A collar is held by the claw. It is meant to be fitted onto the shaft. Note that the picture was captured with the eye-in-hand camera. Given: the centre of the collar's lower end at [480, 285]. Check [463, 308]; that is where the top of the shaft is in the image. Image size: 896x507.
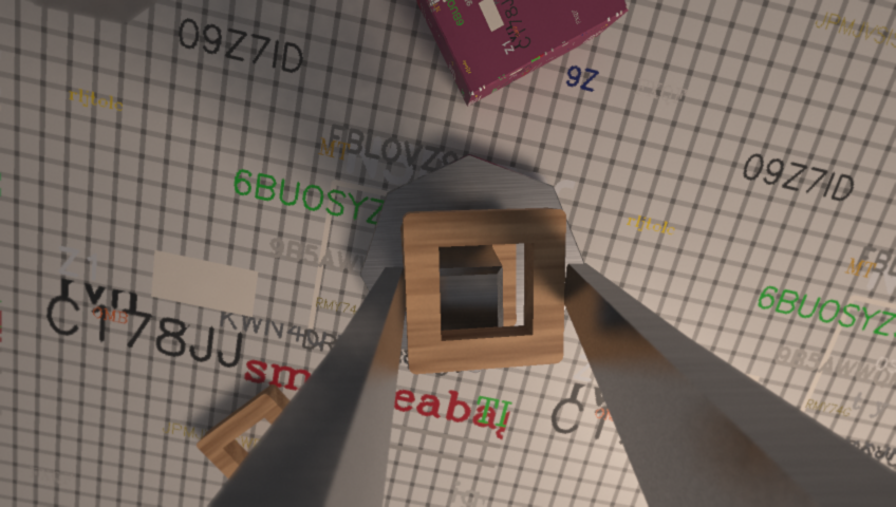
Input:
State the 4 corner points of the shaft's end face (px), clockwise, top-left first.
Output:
[428, 276], [497, 273], [498, 338], [431, 340]
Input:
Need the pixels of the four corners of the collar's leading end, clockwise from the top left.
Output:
[402, 211], [554, 207], [552, 351], [407, 362]
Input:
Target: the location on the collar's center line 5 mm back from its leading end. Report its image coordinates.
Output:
[484, 288]
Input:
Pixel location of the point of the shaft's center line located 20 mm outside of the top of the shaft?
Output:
[466, 332]
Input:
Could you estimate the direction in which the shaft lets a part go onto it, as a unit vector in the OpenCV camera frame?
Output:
[0.00, -0.21, 0.98]
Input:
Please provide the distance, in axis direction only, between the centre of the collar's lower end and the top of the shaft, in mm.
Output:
4.3 mm
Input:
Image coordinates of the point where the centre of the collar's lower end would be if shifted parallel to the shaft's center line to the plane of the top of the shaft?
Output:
[479, 281]
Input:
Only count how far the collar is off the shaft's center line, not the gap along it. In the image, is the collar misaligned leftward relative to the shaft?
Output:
No
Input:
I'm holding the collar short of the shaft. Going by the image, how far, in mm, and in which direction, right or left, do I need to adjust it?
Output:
6.6 mm, left
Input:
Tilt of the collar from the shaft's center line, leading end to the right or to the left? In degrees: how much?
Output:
left, 8°
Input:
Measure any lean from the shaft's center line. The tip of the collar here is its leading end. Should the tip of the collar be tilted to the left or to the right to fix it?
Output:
The tip should be tilted to the right.
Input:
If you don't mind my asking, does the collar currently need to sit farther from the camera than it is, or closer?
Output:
farther
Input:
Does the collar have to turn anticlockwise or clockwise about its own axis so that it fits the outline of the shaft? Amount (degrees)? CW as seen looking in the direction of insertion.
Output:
anticlockwise, 1°
